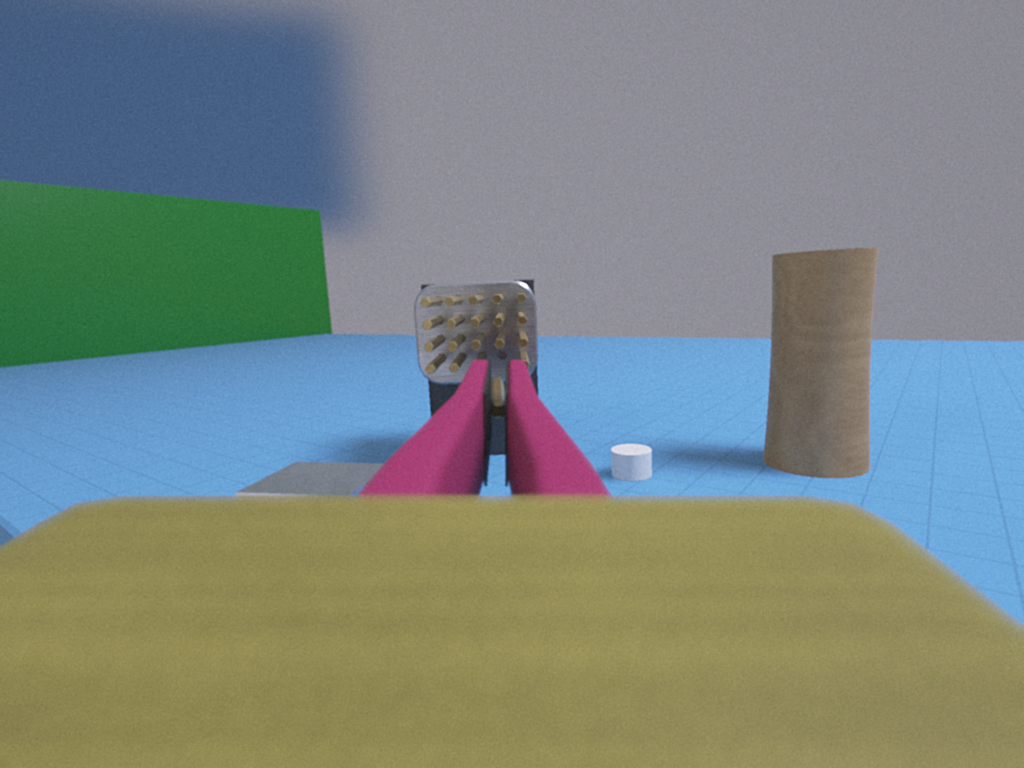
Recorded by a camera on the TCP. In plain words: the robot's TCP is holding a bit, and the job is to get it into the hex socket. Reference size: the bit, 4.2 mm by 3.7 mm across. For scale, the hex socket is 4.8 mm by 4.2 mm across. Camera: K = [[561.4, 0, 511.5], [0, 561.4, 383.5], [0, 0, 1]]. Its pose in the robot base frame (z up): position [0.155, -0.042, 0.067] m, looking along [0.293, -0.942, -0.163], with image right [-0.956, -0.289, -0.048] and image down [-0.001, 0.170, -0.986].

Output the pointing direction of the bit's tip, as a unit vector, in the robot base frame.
[0.32, -0.95, 0.00]
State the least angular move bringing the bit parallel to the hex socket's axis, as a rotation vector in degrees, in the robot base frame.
[0, 0, -2]
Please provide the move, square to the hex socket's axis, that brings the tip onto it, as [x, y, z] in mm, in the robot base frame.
[-0.5, -0.2, 0.5]
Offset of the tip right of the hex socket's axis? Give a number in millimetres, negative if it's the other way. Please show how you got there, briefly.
Tip at [497, 382], hex socket at [502, 355]
Gap along the axis ≈ 78.9 mm
Pushed straight in, it lands at [501, 356]
Its miss has a component of 1.1 px left
Scale that way ≈ 2.12 px/mm
Offset = 1.1 / 2.12 = 0.5 mm
Answer: -0.5
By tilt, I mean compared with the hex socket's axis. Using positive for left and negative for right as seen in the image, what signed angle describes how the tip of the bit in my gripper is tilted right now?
2°
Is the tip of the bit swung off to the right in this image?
No.
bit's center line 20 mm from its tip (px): [497, 393]
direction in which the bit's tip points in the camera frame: [-0.03, -0.17, 0.99]
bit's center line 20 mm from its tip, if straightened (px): [495, 393]
